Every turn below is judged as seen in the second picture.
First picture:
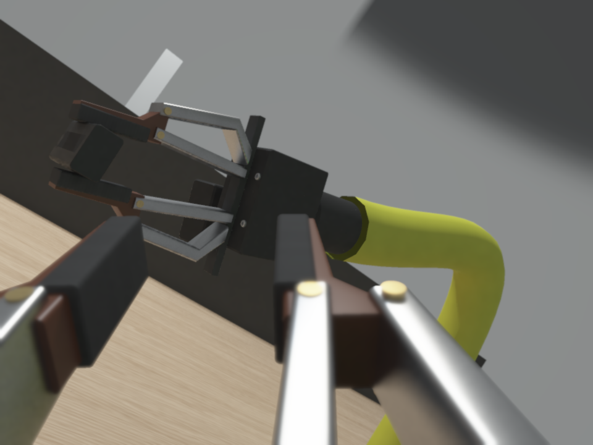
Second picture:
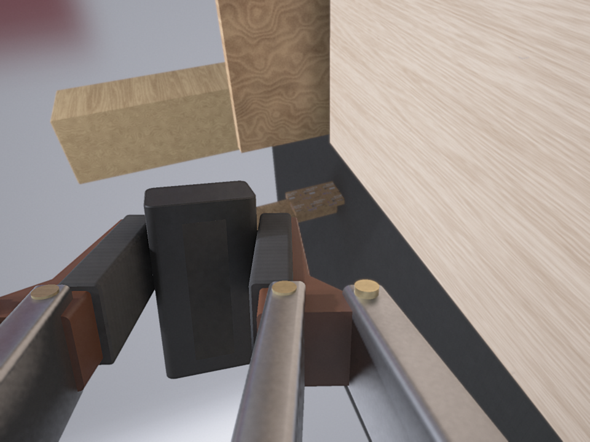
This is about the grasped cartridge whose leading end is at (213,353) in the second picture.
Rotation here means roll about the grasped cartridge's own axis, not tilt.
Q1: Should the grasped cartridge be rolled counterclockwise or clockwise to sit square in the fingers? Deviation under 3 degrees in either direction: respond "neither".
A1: clockwise
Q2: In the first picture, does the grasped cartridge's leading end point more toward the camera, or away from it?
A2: toward
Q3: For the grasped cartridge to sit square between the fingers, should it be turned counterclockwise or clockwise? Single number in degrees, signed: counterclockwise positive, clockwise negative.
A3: -15
